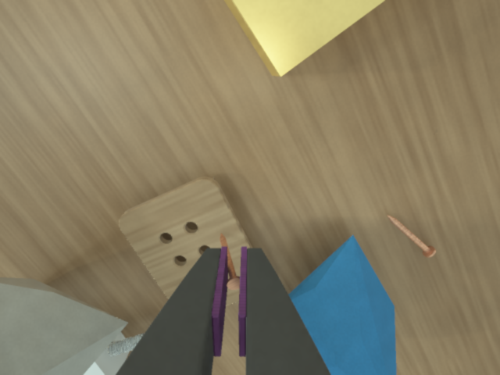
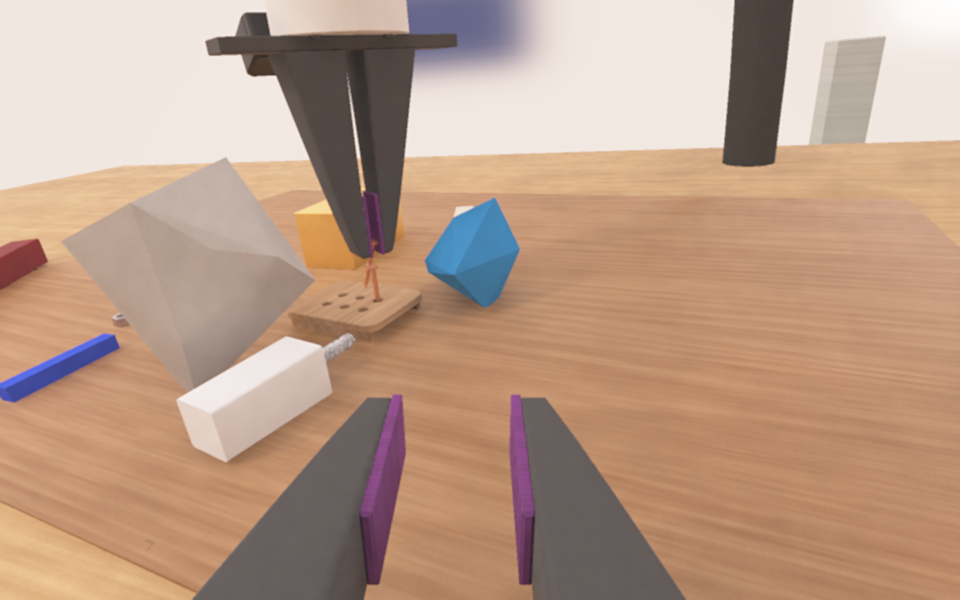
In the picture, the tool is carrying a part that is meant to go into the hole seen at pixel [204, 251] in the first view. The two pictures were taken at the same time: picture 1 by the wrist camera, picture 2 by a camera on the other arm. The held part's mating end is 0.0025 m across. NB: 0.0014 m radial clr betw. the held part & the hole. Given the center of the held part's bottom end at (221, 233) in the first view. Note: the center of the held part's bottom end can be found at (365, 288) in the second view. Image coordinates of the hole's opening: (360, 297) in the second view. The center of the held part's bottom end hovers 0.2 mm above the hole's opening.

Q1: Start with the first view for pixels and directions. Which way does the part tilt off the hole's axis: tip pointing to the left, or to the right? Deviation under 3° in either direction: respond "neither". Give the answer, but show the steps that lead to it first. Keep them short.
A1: Tip at (221, 233)
20 mm back along its center line: (230, 268)
If it were straight, that would be at (215, 261)
The difference has a component of 17.0 px to the right
At about 2.87 px/mm, that's 17.0 / 2.87 = 5.9 mm
Its tail end leans asin(5.9 / 20) = 17° that way, so its tip points to the left
Answer: Left

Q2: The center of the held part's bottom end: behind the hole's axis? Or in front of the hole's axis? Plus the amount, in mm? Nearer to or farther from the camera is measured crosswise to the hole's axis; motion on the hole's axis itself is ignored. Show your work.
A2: The first view: tip at (221, 233), hole at (204, 251)
The second view: tip at (365, 288), hole at (360, 297)
Let g be the gap along the axis, d the offset away from the first view's camera, and s the offset to the right in the first view
s ≈ 4.7 mm
In the first view it looks -8.6 mm out along the axis: 0.55 g + 0.84 d - 0.03 s = -8.6
In the second view it looks 4.0 mm out along the axis: 0.93 g - 0.36 d + 0.04 s = 4.0
Solving: g = 0.2 mm, d = -10.2 mm
Answer: 10.2 mm in front

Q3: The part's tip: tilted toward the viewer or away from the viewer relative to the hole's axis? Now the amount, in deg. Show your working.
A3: Tip at (221, 233)
20 mm back along its center line: (230, 268)
If it were straight, that would be at (215, 261)
The difference has a component of 4.8 px away from the viewer
At about 2.44 px/mm, that's 4.8 / 2.44 = 2.0 mm
Its tail end leans asin(2.0 / 20) = 6° that way, so its tip points toward the viewer
Answer: 6° toward

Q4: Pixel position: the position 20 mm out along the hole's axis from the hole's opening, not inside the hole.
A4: (196, 281)

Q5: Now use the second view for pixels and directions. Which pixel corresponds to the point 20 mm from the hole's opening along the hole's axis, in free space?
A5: (353, 260)

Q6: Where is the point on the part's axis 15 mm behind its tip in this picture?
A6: (369, 263)

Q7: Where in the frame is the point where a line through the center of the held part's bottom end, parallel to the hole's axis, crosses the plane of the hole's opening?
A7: (365, 289)

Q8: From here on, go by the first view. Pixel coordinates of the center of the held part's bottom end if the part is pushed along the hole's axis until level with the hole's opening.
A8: (221, 233)
